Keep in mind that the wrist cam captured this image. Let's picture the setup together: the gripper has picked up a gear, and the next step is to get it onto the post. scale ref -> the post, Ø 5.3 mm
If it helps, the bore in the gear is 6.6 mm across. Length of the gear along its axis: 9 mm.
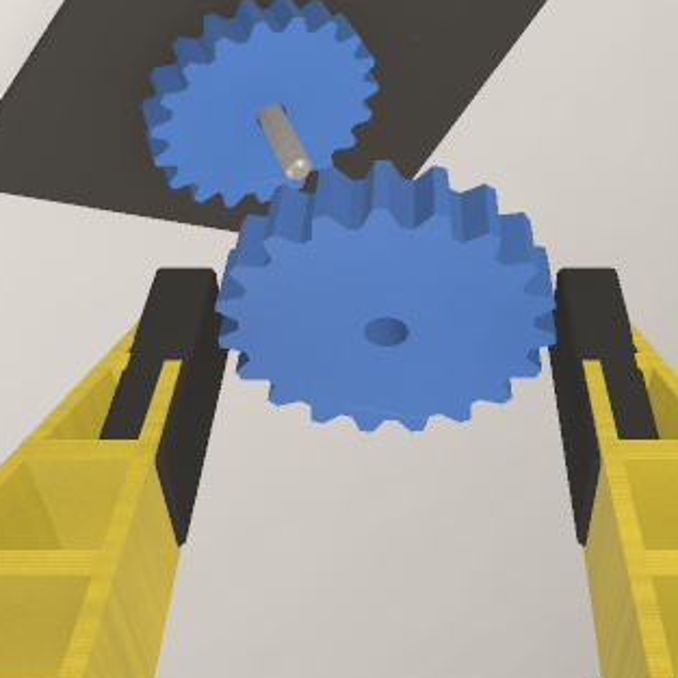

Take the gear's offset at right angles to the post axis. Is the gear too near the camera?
Yes

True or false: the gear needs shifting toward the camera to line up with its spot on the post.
False

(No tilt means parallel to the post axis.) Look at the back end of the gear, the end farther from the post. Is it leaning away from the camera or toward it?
Toward it

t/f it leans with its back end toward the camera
true

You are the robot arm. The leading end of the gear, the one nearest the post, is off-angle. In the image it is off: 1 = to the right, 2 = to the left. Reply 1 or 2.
1

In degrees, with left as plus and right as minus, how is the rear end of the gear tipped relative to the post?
+25°

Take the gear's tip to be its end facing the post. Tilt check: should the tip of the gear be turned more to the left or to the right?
left

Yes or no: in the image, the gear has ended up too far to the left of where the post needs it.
No
